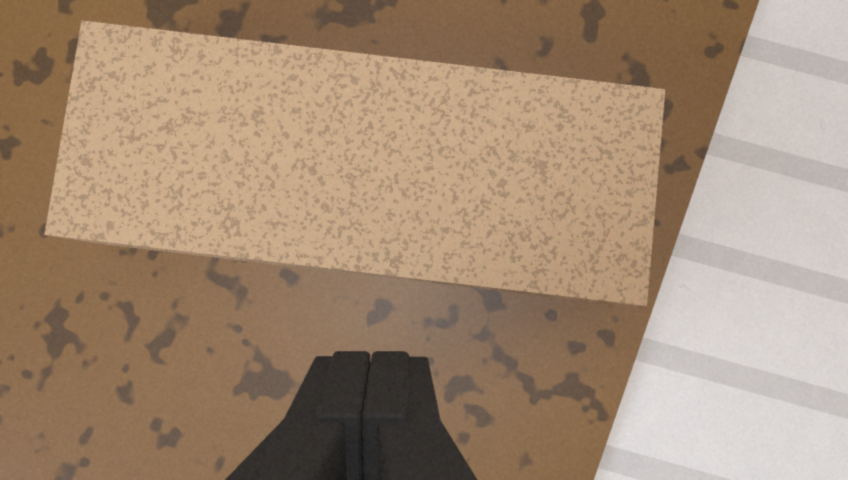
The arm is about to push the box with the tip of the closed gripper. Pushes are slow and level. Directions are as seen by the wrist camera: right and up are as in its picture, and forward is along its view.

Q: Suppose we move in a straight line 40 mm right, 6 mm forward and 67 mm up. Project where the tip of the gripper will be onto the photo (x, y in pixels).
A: (547, 97)

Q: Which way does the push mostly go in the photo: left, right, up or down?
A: up

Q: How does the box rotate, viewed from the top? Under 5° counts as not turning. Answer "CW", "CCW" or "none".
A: CCW

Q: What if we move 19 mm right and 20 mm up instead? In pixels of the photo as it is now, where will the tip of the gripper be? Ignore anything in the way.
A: (458, 303)
